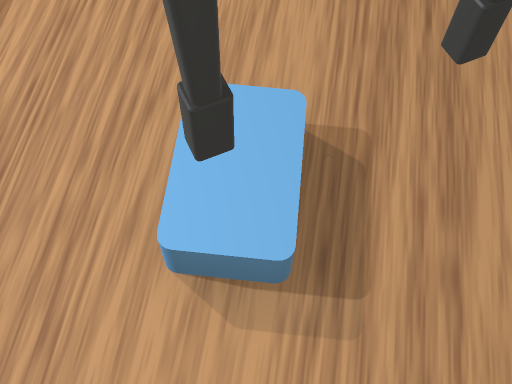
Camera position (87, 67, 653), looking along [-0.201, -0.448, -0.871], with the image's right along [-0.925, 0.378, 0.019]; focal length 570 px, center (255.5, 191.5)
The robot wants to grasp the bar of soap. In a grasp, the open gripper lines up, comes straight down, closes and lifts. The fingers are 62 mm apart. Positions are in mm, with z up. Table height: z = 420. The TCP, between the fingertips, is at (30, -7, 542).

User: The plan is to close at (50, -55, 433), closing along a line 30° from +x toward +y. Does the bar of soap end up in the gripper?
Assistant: No
